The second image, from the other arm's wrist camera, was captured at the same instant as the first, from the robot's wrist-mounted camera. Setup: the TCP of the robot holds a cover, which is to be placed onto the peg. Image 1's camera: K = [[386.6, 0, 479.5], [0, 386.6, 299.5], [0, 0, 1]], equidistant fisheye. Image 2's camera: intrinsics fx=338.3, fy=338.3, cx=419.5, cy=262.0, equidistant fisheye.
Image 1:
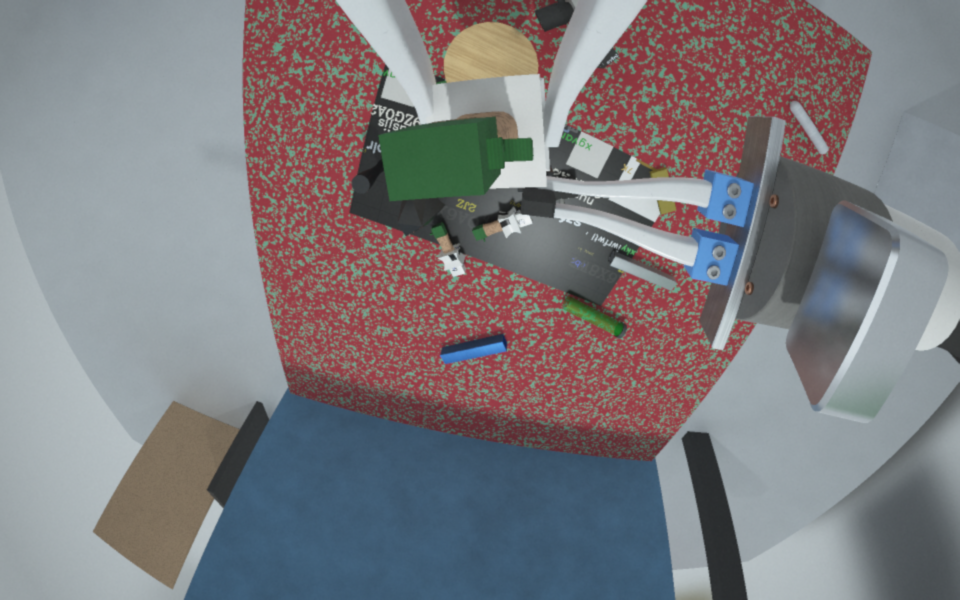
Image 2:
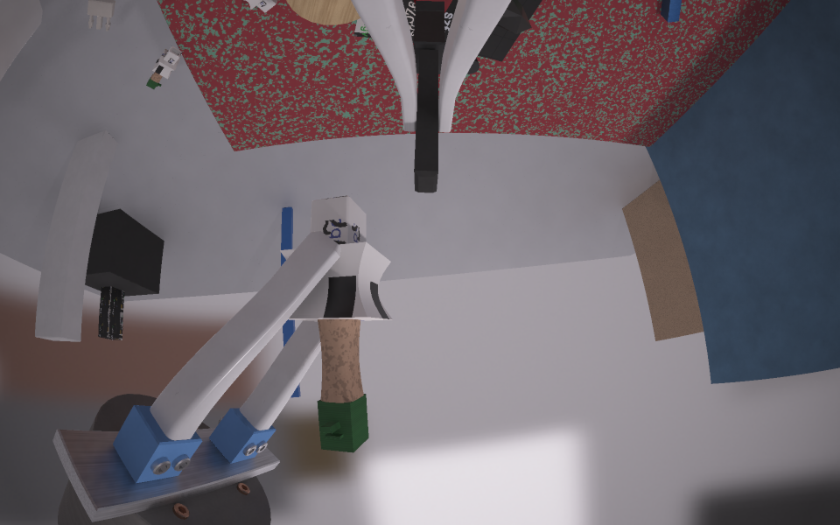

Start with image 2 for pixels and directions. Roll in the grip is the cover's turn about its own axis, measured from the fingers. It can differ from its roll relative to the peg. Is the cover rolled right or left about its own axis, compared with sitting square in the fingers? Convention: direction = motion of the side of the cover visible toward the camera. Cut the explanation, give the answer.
left
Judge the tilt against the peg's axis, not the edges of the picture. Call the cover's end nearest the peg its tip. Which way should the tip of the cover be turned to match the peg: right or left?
Right
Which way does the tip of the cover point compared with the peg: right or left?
Left
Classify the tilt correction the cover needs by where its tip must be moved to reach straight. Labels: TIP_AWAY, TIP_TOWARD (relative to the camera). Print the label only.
TIP_AWAY
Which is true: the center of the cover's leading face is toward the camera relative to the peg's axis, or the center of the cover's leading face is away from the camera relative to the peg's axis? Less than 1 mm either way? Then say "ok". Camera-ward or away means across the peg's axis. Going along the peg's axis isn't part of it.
away
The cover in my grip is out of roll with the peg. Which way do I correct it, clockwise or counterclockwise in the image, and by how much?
Clockwise, by 9°.
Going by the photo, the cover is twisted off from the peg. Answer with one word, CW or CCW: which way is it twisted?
CCW
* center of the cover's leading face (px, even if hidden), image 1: (506, 123)
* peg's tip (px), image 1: (538, 207)
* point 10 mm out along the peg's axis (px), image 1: (539, 215)
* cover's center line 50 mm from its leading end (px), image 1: (467, 143)
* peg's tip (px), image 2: (425, 185)
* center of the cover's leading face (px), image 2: (340, 207)
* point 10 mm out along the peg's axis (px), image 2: (425, 218)
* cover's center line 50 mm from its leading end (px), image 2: (341, 375)
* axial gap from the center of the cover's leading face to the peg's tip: 1.2 mm
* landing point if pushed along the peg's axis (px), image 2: (340, 203)
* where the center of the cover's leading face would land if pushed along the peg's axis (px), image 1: (506, 123)
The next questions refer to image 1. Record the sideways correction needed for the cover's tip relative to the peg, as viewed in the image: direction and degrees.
Left, 5°
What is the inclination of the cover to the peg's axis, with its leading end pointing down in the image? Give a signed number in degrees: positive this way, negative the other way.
-4
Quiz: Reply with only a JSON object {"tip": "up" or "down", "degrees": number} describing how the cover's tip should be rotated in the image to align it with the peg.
{"tip": "down", "degrees": 4}
